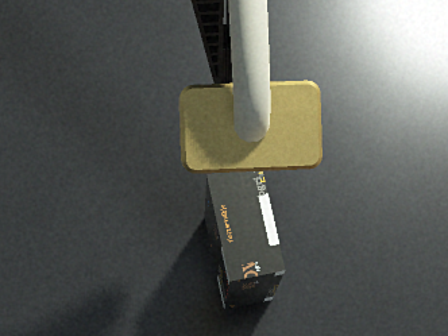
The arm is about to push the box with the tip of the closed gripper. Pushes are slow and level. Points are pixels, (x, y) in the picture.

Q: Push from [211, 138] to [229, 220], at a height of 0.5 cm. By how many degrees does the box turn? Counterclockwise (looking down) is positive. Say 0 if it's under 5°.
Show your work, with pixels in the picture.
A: In the picture, it goes mostly down.
The center of mass is at [241, 241]. Projected to the push's height, it's at [238, 256].
The push's line passes through the center of mass.
Pushing down, through the center of mass, slides it with almost no turn.
Answer: 0
